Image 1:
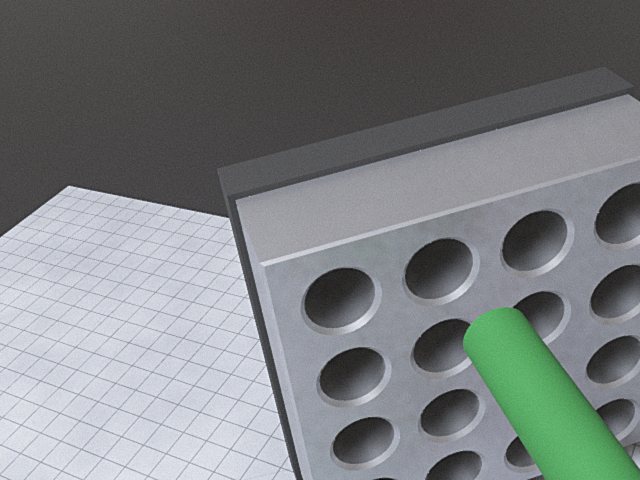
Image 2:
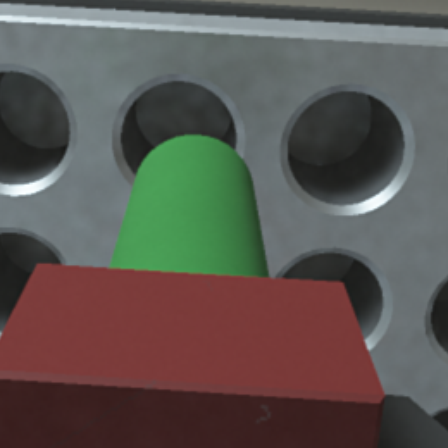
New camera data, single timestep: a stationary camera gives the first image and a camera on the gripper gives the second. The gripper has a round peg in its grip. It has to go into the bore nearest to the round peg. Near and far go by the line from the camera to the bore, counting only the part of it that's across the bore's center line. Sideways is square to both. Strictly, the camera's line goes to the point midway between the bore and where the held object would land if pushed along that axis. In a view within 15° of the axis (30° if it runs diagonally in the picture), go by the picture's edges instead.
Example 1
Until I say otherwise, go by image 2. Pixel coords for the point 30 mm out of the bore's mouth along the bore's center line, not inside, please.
(173, 170)

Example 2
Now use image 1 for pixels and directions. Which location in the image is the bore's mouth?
(441, 272)

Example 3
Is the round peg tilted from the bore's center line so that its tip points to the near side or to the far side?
Near side

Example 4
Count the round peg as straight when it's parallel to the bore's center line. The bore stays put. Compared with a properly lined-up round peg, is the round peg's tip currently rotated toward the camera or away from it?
The tip is rotated 2° toward the camera.

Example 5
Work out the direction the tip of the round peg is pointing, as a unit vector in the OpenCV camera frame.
[-0.28, -0.55, 0.79]

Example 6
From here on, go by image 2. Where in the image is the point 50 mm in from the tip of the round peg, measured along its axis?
(188, 289)

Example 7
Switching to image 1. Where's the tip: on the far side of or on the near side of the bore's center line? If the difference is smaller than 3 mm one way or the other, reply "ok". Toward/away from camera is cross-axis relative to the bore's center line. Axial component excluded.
Far side

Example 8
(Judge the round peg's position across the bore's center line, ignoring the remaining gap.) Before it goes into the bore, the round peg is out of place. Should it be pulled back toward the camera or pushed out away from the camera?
Pulled back

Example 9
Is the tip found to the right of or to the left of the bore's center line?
Right

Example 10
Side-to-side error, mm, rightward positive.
3.0 mm

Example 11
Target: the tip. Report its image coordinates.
(492, 330)

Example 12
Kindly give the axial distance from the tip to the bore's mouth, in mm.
35.3 mm

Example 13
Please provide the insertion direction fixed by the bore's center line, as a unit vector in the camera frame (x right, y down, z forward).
[-0.27, -0.52, 0.81]

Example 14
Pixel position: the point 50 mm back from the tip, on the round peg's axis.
(564, 434)

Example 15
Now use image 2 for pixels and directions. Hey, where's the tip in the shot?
(193, 191)

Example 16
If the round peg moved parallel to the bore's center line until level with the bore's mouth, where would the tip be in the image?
(196, 153)

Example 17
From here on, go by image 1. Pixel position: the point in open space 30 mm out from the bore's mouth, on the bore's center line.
(473, 319)

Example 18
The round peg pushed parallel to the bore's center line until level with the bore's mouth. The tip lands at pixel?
(452, 274)

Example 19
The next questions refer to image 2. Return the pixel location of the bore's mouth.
(178, 141)
